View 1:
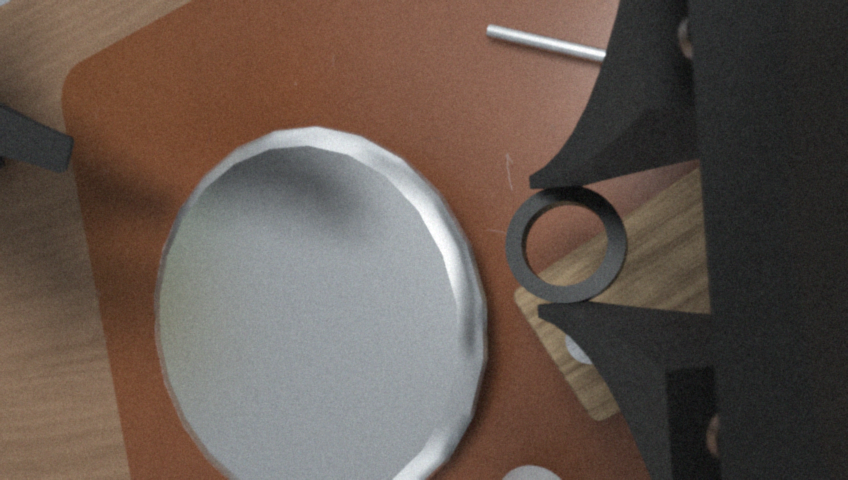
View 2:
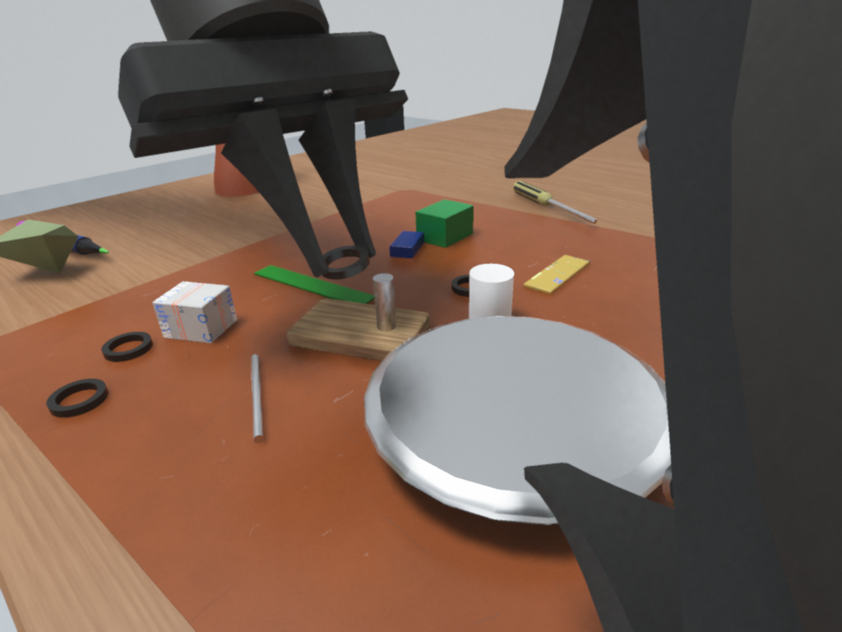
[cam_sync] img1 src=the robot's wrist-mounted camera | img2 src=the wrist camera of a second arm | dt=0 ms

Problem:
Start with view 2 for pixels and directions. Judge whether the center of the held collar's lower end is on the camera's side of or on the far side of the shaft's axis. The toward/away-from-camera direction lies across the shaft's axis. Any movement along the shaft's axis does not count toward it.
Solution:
Camera's side
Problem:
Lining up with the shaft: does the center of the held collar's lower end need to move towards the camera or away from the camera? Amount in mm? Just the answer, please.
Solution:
Away, 12.7 mm
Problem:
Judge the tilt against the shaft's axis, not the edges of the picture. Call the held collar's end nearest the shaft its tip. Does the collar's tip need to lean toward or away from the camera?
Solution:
It needs to lean toward the camera.
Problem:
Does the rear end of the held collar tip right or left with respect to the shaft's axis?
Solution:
Left
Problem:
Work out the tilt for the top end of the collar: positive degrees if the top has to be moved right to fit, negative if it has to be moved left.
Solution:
+8°
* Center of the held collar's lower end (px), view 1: x=567, y=246
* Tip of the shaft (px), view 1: x=588, y=341
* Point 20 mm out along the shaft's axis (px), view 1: x=573, y=356
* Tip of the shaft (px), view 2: x=382, y=277
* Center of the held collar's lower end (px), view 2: x=344, y=265
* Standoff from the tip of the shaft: 13.8 mm
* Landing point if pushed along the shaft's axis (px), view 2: x=347, y=291
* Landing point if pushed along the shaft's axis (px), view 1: x=578, y=245
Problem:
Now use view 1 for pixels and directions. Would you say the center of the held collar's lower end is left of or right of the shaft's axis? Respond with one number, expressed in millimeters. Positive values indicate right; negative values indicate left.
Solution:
-2.4
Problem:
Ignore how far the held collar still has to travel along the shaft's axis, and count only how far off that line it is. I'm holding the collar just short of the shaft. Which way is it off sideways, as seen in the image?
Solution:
Left.
